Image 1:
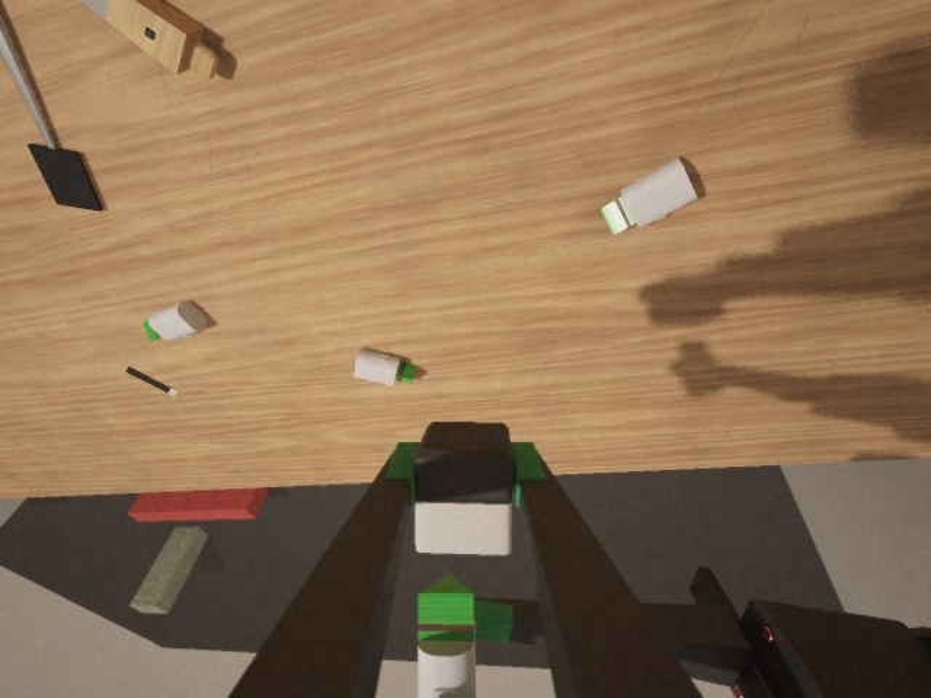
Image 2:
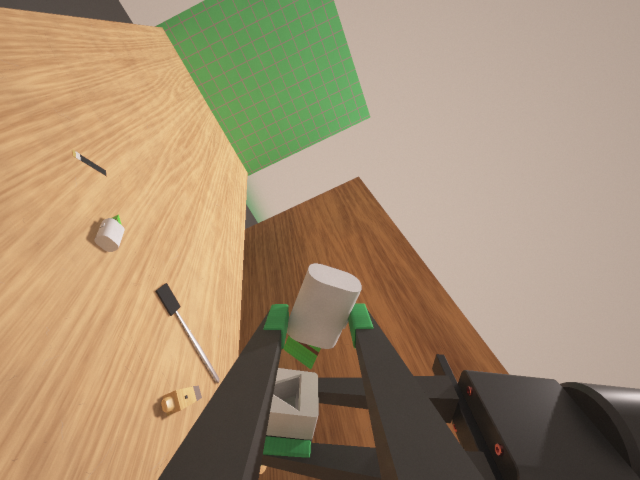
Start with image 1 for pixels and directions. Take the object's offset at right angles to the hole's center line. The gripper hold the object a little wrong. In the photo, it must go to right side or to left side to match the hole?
Right side
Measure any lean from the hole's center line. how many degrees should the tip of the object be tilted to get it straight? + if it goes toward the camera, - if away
+9°
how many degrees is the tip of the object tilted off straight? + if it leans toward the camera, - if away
-9°
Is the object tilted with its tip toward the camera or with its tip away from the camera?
It's tilted 9° with its tip away from the camera.
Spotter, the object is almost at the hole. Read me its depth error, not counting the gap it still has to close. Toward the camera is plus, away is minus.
+4 mm
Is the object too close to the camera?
Yes.
